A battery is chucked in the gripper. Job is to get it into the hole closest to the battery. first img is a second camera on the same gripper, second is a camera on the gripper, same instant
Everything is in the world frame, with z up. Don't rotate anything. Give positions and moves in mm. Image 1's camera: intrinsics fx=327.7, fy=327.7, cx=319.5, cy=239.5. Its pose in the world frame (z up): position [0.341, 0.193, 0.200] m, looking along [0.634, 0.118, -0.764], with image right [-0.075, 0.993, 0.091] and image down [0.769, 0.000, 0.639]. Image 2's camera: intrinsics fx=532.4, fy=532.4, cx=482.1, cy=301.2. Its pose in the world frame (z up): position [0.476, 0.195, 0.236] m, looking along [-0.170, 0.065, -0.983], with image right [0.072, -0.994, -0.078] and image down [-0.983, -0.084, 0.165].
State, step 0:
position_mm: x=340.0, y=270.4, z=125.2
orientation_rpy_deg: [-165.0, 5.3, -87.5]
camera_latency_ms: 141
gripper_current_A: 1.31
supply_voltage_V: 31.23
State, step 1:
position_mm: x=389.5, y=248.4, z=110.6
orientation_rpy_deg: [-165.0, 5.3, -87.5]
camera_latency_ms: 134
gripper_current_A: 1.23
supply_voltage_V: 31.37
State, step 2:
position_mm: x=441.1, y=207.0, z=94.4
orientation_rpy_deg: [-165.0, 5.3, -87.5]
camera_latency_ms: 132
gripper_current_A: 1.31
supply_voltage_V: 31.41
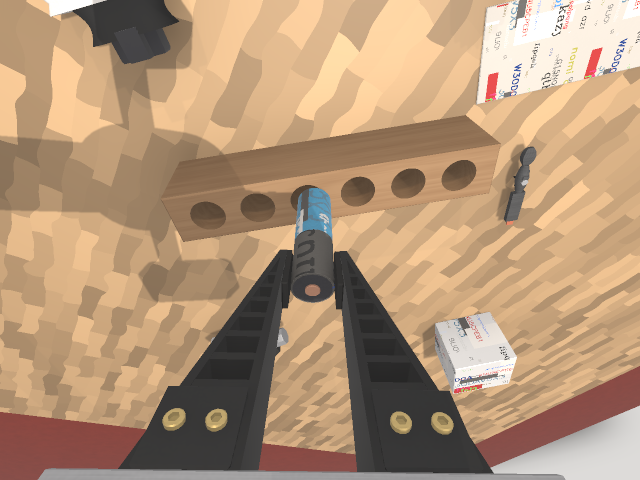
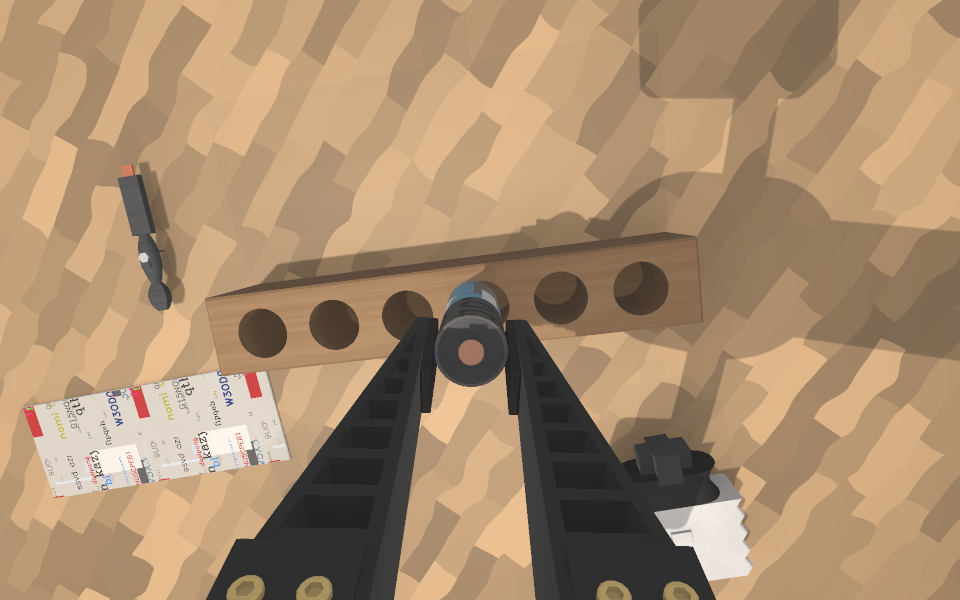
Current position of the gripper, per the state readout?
x=441.1, y=207.0, z=94.4
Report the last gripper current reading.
1.31 A
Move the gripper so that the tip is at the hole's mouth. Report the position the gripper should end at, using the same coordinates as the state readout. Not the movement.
x=440.7, y=203.3, z=93.6
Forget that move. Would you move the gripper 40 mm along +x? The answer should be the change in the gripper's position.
x=40.0, y=0.0, z=0.0
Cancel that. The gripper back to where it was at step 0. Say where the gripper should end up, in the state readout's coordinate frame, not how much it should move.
x=340.0, y=270.4, z=125.2
